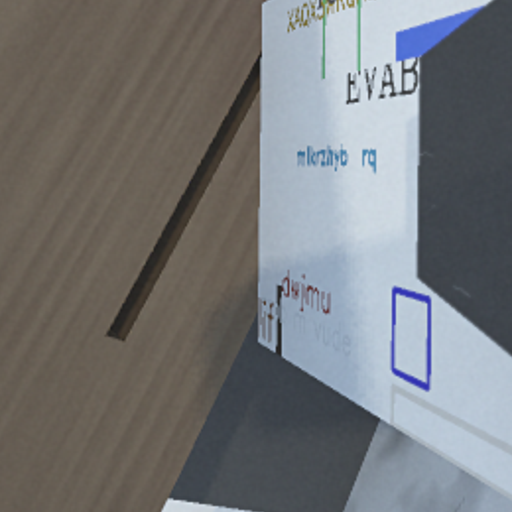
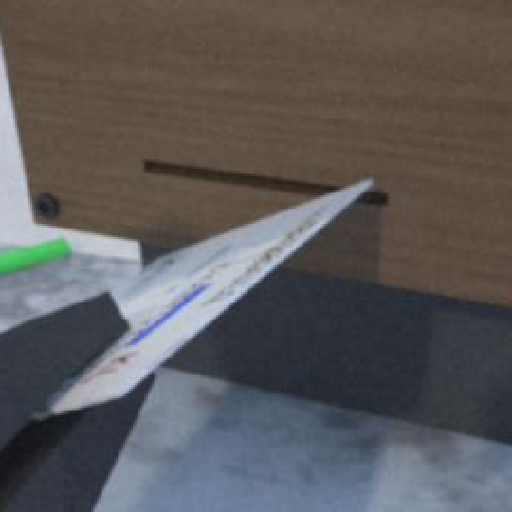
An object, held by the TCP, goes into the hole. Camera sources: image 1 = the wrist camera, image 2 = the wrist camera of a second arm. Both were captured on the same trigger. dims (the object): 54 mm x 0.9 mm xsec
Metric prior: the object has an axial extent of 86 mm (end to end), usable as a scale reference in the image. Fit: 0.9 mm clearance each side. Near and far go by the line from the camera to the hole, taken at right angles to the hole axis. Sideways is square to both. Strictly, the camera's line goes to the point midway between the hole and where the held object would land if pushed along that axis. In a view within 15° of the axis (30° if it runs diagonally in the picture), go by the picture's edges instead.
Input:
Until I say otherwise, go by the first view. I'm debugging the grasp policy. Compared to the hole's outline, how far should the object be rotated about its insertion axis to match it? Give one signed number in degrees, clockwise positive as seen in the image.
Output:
26°
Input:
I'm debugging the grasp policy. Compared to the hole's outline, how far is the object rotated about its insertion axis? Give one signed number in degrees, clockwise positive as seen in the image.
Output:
-26°
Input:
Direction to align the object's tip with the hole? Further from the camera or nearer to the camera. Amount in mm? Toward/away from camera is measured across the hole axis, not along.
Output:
6.4 mm nearer
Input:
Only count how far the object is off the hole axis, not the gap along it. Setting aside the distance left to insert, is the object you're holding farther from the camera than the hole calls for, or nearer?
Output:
Farther
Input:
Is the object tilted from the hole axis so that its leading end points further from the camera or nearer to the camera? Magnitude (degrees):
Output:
3° further
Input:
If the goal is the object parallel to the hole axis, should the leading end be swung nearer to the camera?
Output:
yes
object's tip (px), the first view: (262, 172)
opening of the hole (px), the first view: (206, 170)
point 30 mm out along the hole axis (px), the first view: (283, 173)
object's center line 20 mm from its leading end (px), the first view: (312, 174)
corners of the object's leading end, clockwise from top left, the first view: (261, 12), (267, 13), (263, 331), (257, 332)
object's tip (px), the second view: (258, 223)
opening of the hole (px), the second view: (259, 182)
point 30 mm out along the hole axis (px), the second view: (189, 239)
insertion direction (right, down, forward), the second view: [0.42, -0.54, 0.73]
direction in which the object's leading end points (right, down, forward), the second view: [0.44, -0.50, 0.74]
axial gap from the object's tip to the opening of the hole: 6.5 mm
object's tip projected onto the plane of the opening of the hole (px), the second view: (272, 211)
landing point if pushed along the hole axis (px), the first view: (247, 172)
